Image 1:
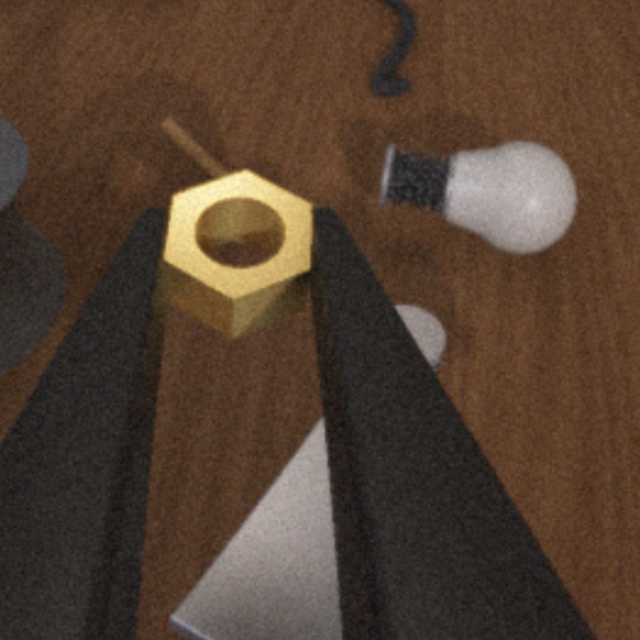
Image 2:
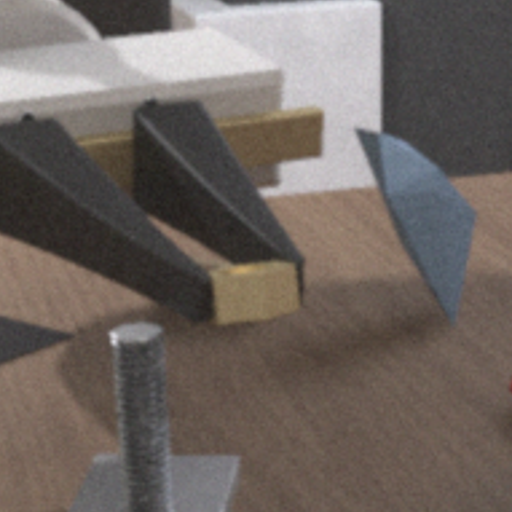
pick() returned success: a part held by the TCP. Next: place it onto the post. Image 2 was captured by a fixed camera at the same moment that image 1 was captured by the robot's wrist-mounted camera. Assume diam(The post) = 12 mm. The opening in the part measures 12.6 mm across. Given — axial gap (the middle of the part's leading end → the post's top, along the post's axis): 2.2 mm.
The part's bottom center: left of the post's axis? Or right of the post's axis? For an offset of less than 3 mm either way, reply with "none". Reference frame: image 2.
right
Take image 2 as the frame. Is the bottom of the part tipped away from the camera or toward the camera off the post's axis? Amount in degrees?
toward, 10°
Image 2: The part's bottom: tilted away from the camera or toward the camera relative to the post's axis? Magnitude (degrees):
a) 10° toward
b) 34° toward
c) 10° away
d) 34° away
a
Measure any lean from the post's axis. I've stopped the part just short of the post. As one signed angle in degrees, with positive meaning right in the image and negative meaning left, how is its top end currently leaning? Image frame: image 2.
-5°
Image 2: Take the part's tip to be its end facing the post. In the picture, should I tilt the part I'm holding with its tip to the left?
Yes
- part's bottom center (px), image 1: [239, 275]
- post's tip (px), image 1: [405, 332]
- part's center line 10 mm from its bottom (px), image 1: [240, 232]
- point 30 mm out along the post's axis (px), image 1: [438, 156]
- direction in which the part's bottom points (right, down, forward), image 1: [-0.01, 0.68, 0.73]
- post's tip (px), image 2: [137, 331]
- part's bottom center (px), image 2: [250, 315]
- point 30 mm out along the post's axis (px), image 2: [129, 197]
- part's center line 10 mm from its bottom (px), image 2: [245, 270]
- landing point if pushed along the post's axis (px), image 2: [251, 325]
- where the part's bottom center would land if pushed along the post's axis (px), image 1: [239, 286]
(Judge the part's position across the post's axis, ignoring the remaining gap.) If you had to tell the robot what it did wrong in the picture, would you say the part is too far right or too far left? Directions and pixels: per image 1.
I'd say it's too far left.
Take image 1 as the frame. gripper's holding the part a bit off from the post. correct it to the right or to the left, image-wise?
to the right
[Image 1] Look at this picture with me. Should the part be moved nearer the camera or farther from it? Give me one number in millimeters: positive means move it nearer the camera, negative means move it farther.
+6.2 mm
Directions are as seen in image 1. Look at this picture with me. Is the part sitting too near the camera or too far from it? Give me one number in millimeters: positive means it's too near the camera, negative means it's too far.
-6.2 mm
